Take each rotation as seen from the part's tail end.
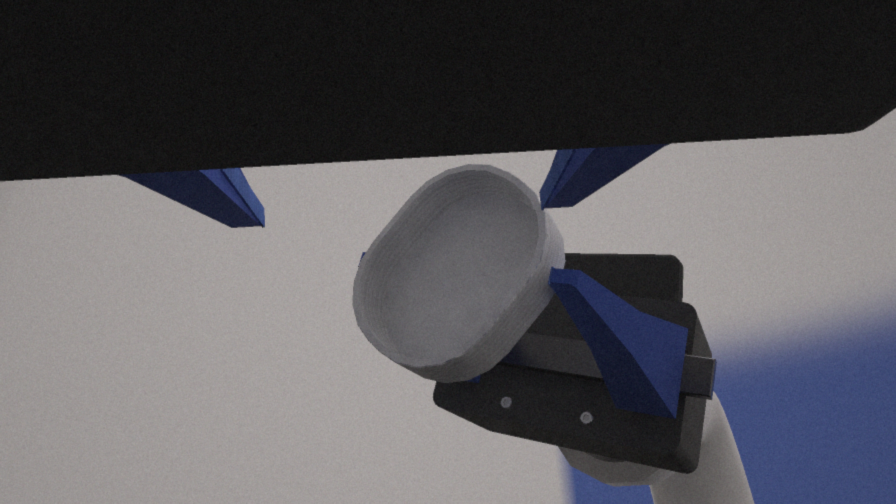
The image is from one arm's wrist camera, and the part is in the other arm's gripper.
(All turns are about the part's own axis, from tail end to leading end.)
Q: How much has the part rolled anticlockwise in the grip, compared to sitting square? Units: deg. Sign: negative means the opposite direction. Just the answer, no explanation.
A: 29
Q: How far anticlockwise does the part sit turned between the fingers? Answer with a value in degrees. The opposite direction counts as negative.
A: 29
